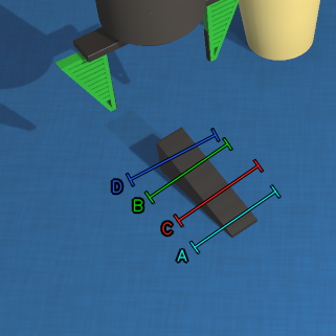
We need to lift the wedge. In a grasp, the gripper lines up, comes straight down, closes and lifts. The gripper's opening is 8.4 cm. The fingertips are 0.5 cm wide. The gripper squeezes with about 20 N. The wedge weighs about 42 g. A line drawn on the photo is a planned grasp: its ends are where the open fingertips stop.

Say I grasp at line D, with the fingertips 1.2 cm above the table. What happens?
It's held firmly, and lifts cleanly.
